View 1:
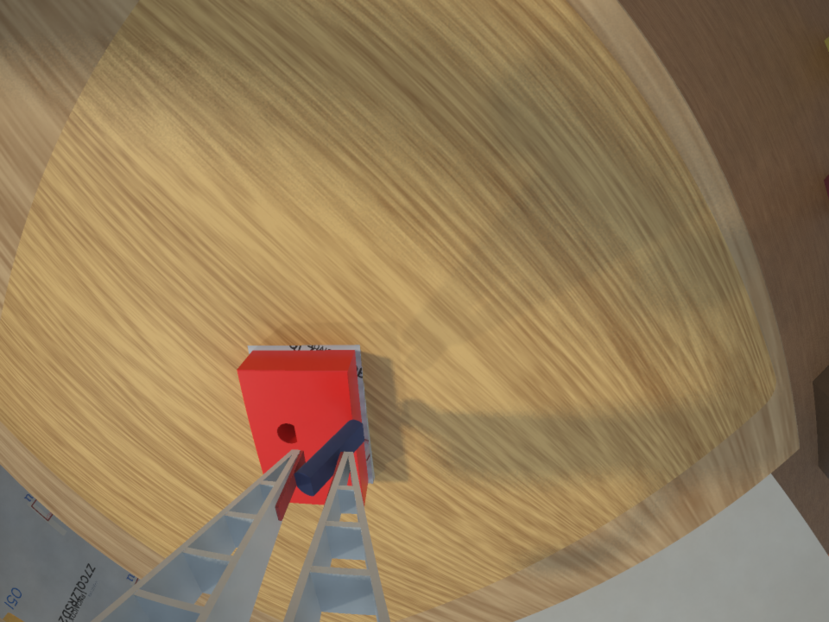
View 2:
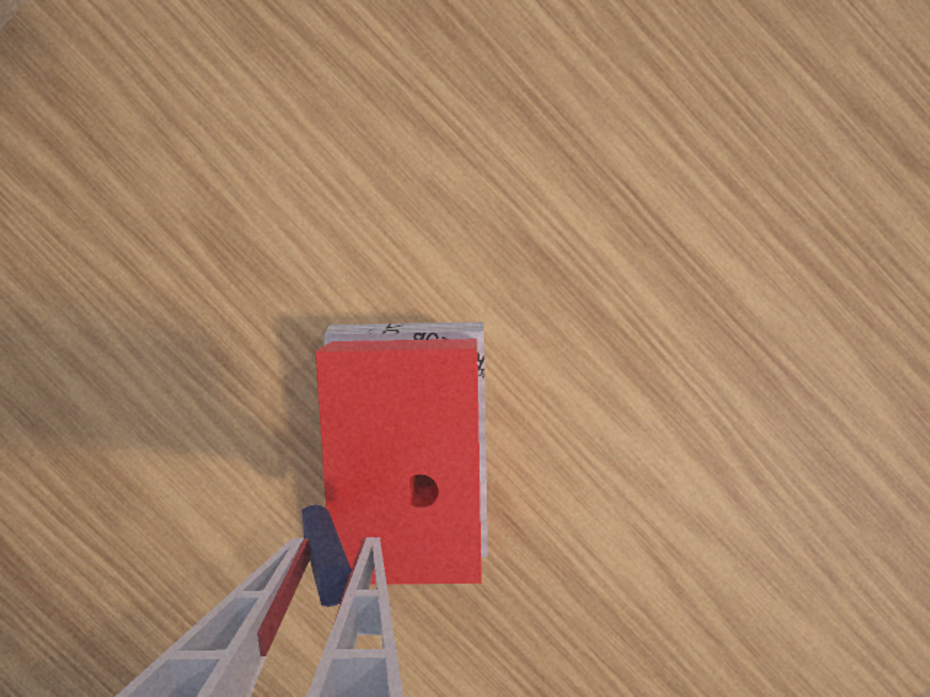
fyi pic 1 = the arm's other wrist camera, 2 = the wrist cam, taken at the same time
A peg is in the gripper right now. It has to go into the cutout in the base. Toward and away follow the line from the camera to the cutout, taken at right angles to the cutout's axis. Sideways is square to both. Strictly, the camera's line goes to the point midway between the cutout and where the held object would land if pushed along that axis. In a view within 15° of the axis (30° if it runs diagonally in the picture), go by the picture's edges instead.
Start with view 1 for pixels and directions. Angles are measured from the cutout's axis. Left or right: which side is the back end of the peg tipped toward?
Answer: Left
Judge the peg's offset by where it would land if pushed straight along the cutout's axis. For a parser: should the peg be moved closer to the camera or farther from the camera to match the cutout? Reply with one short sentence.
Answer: It should be moved farther from the camera.
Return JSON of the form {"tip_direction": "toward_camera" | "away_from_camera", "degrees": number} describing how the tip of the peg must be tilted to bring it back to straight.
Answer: {"tip_direction": "away_from_camera", "degrees": 10}
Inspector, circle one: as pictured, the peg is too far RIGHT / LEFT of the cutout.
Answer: Right
